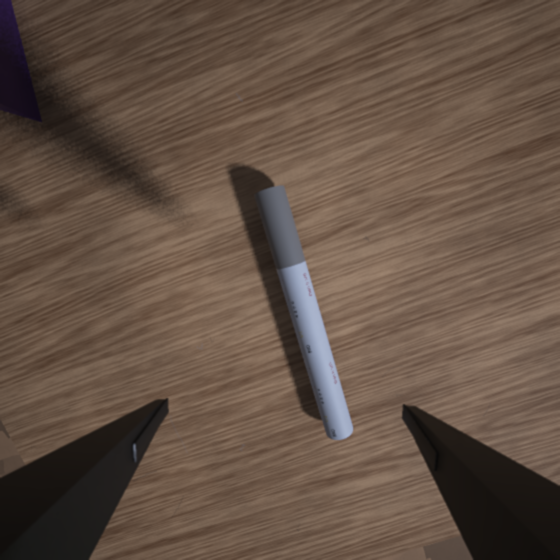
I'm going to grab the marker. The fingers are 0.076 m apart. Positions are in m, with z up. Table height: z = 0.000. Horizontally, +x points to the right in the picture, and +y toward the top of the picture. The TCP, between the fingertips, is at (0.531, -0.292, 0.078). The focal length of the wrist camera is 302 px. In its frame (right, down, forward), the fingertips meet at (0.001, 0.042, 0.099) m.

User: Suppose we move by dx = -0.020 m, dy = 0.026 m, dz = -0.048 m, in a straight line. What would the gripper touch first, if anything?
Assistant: Nothing

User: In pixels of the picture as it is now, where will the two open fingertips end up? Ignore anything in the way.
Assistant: (163, 297) and (324, 300)

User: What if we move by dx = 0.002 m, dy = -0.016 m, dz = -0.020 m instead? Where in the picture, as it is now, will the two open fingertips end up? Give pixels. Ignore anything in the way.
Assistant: (196, 415) and (386, 420)

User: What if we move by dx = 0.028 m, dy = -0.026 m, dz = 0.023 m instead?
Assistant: (246, 544) and (539, 555)

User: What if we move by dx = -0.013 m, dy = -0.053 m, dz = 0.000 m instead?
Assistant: (140, 542) and (355, 549)

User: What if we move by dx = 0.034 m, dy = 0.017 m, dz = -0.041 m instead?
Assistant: (276, 320) and (446, 323)
